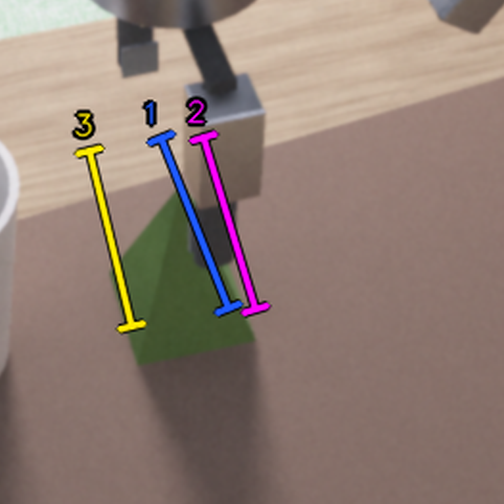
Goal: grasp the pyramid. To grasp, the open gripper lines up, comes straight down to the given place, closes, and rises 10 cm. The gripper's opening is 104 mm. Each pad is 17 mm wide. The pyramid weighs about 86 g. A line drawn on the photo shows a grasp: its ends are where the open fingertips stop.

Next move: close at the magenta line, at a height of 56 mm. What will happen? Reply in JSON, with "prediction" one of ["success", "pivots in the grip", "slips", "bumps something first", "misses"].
{"prediction": "misses"}
